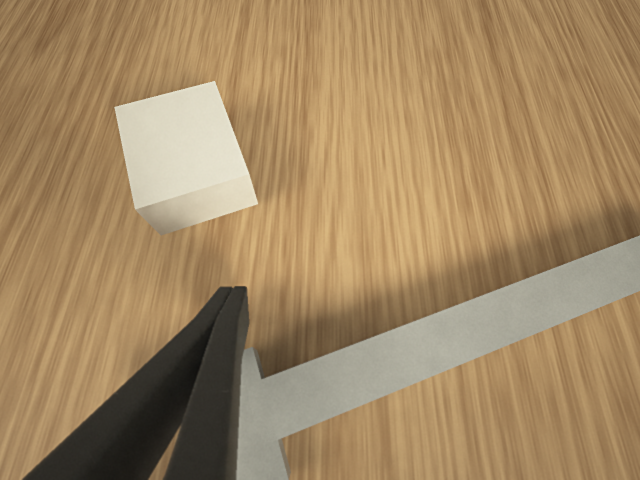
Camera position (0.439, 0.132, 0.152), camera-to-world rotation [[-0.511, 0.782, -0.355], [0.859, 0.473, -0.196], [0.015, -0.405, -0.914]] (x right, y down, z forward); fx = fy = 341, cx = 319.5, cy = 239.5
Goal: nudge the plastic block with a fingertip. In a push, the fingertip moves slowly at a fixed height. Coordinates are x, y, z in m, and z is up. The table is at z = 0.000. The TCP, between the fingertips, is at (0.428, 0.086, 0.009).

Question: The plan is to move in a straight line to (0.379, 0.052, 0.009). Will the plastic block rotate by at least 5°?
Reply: Yes.
